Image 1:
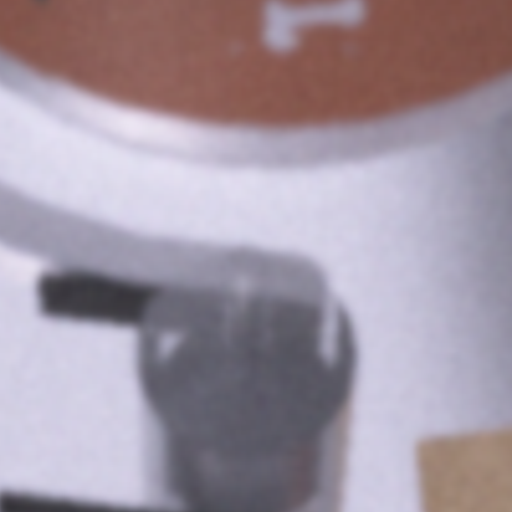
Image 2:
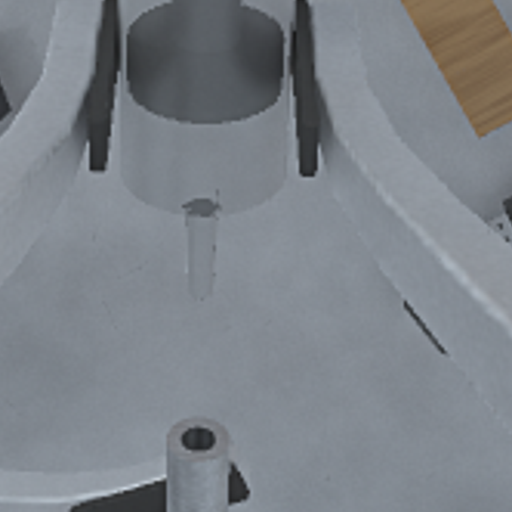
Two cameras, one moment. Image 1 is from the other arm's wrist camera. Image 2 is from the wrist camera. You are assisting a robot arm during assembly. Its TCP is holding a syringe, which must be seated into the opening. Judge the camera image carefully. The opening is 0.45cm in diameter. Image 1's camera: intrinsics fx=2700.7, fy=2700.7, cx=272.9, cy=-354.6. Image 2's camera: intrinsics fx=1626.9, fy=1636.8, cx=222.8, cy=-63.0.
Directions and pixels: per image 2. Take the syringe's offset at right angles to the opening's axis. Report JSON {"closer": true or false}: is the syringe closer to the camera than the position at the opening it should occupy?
{"closer": true}

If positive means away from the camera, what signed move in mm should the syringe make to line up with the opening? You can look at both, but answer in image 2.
+0.7 mm
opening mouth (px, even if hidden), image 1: (260, 116)
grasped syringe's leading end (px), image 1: (248, 260)
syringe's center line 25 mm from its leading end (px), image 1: (245, 388)
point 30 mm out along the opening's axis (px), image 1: (255, 293)
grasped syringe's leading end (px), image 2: (200, 290)
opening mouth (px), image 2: (198, 439)
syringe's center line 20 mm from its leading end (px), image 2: (203, 149)
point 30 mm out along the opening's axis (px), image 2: (202, 244)
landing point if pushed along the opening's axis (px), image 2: (197, 443)
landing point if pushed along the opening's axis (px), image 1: (251, 116)
